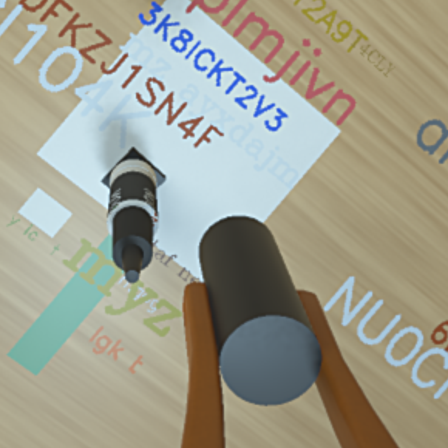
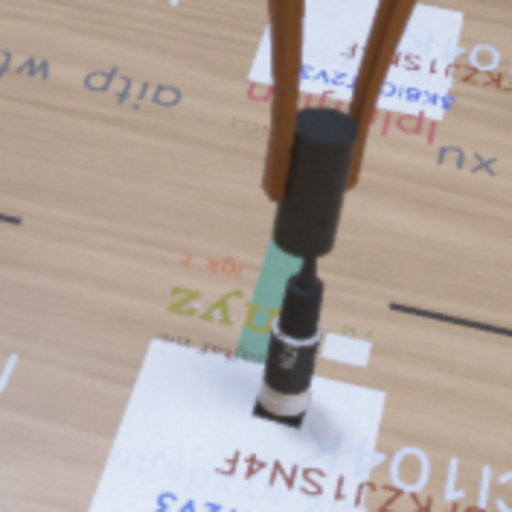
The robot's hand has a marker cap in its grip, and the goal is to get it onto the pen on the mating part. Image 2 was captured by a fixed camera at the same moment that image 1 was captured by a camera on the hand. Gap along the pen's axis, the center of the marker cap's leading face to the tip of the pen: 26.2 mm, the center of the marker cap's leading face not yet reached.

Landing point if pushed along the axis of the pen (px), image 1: [221, 190]
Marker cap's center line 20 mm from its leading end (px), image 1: [255, 312]

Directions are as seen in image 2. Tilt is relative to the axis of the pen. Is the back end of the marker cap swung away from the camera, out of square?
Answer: No

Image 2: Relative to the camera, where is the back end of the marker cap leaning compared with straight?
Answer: Toward the camera
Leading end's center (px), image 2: [302, 239]
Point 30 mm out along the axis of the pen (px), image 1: [131, 364]
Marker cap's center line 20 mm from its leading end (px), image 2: [316, 170]

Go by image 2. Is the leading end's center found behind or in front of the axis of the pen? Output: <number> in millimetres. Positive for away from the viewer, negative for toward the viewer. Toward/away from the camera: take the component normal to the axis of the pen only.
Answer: -30.1

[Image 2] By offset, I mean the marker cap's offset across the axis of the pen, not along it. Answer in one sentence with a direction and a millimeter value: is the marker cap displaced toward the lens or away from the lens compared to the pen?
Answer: It is displaced 30.1 mm toward the lens.

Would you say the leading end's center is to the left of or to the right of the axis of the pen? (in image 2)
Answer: Left
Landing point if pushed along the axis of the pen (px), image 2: [286, 323]
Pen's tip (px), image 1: [132, 276]
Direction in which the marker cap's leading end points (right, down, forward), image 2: [-0.12, 0.76, 0.64]
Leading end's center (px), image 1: [237, 250]

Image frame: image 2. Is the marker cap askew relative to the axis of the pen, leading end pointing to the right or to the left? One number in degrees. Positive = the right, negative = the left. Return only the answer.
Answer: 0

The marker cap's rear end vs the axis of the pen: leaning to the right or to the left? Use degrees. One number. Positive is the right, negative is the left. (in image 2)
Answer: 0
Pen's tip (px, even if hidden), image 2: [311, 254]

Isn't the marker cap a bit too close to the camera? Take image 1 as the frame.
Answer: Yes

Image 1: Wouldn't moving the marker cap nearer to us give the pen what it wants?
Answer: No
